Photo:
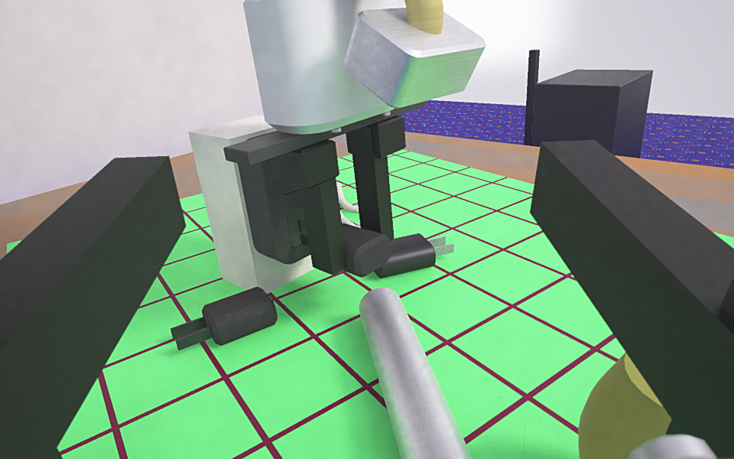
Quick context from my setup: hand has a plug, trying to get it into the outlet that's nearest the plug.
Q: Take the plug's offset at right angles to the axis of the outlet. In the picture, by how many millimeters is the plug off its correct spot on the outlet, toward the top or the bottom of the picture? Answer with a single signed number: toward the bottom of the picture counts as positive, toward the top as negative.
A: +7 mm
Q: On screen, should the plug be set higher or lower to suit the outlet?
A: higher
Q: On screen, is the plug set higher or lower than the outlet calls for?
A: lower
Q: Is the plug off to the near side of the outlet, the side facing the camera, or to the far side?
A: near
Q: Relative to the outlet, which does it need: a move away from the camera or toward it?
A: away
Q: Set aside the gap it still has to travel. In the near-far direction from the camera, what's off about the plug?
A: It's too near the camera.
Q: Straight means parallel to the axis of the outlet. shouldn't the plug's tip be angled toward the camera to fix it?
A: yes
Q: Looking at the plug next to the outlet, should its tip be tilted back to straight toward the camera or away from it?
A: Its tip should be tilted back toward the camera.
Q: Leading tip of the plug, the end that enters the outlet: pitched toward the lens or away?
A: Away
